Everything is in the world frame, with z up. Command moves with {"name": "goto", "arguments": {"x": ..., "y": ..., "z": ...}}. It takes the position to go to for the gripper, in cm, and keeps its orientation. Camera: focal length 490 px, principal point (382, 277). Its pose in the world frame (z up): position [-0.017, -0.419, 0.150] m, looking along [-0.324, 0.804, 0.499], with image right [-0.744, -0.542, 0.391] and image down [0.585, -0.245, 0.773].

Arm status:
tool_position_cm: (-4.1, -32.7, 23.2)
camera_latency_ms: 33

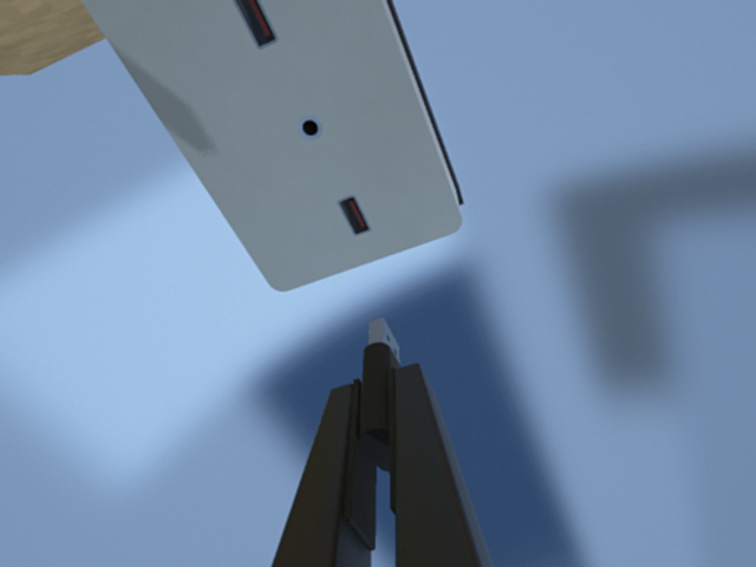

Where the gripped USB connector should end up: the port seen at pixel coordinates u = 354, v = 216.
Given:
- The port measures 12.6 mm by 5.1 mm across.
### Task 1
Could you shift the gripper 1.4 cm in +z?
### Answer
{"name": "goto", "arguments": {"x": -4.1, "y": -32.7, "z": 24.6}}

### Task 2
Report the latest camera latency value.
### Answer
33 ms
